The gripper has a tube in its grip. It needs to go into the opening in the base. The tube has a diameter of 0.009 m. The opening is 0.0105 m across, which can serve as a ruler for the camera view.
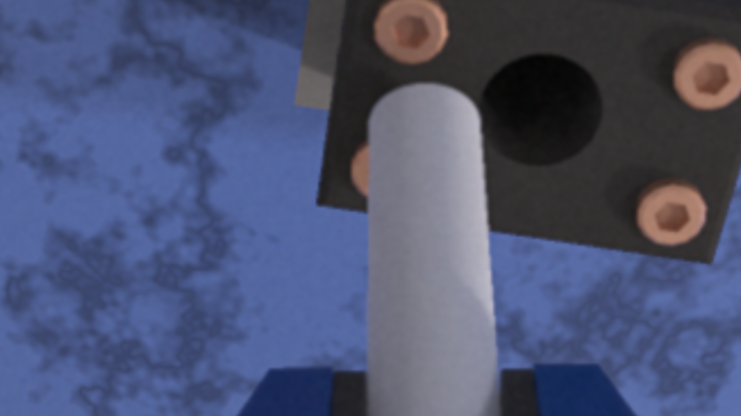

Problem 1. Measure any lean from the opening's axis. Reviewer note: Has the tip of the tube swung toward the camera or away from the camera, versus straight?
The tip has swung 18° toward the camera.
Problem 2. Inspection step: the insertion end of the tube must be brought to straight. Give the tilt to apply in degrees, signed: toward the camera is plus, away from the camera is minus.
-18°
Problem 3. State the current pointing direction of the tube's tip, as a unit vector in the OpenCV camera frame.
[0.00, -0.69, 0.73]
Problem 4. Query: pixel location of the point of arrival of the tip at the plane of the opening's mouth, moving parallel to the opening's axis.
(424, 104)
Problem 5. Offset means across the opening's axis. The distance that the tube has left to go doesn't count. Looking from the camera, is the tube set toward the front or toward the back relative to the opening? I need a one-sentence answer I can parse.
It is set toward the front.
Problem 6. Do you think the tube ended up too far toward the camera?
Yes
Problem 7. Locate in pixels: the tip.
(424, 125)
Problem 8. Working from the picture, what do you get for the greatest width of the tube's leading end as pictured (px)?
110 px
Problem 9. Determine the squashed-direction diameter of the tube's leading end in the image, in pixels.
80 px
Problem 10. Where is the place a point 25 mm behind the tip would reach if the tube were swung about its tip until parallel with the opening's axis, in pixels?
(426, 284)
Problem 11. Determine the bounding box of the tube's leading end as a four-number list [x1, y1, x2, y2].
[369, 84, 479, 164]
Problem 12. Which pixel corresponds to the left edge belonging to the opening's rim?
(478, 117)
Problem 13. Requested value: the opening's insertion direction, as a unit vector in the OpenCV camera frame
[0.02, -0.43, 0.90]
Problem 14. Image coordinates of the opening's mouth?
(540, 110)
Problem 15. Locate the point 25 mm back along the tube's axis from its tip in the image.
(432, 373)
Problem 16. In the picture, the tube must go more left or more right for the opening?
More right
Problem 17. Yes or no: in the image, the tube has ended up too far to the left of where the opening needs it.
Yes
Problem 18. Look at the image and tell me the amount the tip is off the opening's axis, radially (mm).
10 mm
